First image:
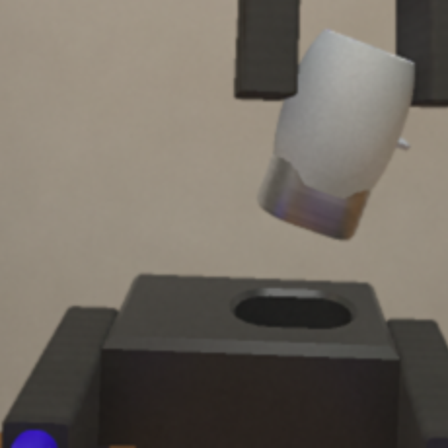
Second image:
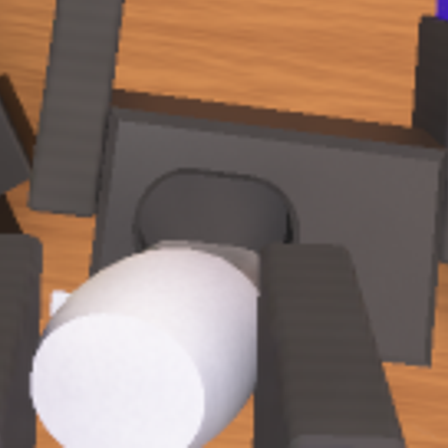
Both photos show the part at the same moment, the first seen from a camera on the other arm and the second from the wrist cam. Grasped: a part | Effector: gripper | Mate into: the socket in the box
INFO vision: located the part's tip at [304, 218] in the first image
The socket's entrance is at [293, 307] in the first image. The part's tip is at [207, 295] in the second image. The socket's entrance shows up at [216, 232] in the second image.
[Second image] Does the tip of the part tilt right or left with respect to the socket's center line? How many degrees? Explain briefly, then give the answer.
Tip at [207, 295]
30 mm back along its center line: [124, 380]
If it were straight, that would be at [225, 403]
The difference has a component of 95.7 px left
At about 10.6 px/mm, that's 95.7 / 10.6 = 9.0 mm
Its tail end leans asin(9.0 / 30) = 17° that way, so its tip points right
So: Right, 17°
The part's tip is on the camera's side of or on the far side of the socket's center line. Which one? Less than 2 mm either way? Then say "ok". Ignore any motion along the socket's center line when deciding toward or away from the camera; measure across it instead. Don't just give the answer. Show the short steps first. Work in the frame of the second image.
The second image: tip at [207, 295], socket at [216, 232]
The first image: tip at [304, 218], socket at [293, 307]
Let g be the gap along the axis, d the offset away from the second image's camera, and s the offset to the right in the second image
s ≈ -2.5 mm
In the second image it looks 6.2 mm out along the axis: 0.27 g + 0.96 d + 0.03 s = 6.2
In the first image it looks 14.3 mm out along the axis: 0.92 g + 0.37 d - 0.15 s = 14.3
Solving: g = 14.1 mm, d = 2.6 mm
So: Far side
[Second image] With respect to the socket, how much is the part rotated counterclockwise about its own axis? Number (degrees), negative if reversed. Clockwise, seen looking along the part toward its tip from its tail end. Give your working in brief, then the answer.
Across its tip, its midline runs from [137, 286] to [281, 304]
Matched to the socket, that would run from [137, 278] to [280, 312]
So it's rolled about 6° counterclockwise
So: 6
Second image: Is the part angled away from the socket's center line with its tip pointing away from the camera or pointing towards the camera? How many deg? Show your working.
Tip at [207, 295]
30 mm back along its center line: [124, 380]
If it were straight, that would be at [225, 403]
The difference has a component of 37.7 px towards the camera
At about 11.57 px/mm, that's 37.7 / 11.57 = 3.3 mm
Its tail end leans asin(3.3 / 30) = 6° that way, so its tip points away from the camera
So: Away, 6°
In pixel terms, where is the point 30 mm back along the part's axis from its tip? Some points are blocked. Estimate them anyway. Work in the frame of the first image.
[363, 60]
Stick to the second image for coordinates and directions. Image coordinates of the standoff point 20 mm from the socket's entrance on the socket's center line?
[227, 283]
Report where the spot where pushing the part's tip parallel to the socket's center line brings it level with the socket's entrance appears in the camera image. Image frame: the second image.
[201, 258]
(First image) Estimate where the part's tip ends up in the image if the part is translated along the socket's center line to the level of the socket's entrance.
[301, 299]
